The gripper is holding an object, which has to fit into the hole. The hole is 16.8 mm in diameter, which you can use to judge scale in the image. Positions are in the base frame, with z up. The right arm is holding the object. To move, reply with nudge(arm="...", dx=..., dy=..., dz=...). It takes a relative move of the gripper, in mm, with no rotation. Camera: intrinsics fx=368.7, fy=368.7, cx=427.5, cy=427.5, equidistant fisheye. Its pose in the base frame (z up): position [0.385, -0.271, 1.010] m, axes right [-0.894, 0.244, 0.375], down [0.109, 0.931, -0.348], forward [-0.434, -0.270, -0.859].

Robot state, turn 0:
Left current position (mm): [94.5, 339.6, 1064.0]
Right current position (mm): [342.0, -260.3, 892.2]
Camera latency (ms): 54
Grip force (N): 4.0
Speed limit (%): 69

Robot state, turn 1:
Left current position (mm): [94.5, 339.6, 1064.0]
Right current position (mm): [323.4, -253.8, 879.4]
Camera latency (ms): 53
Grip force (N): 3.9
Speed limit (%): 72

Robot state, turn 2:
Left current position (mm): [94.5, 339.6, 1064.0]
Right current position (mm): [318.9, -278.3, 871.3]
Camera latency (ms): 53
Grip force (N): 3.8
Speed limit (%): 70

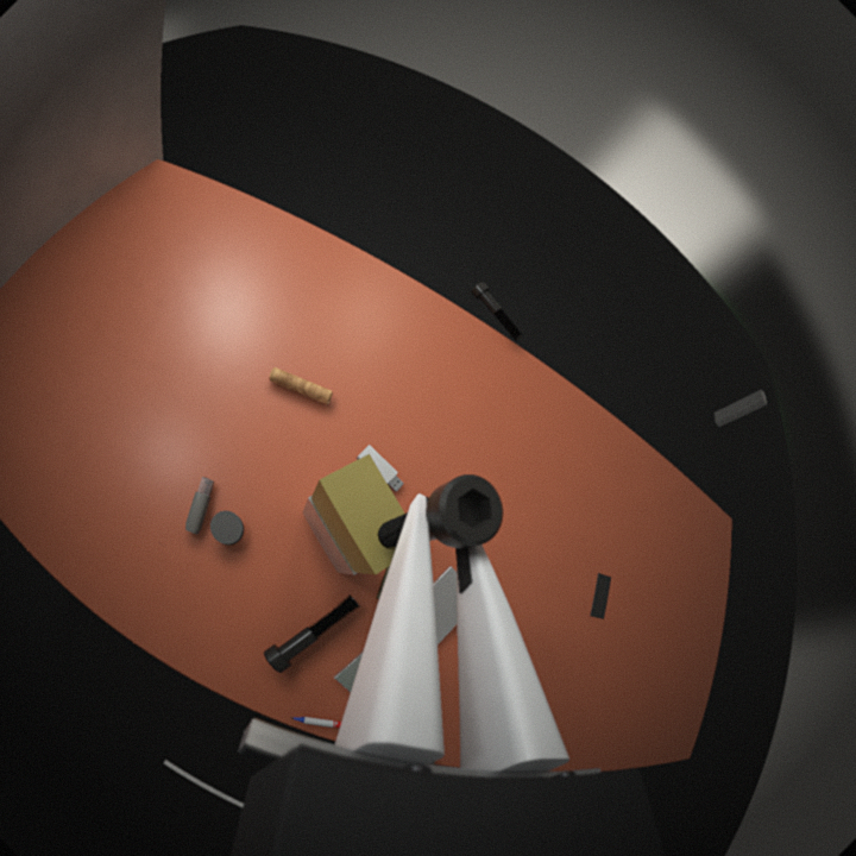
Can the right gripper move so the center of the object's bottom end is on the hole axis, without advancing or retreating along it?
nudge(arm="right", dx=-0.4, dy=0.7, dz=0.0)
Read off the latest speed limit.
70%
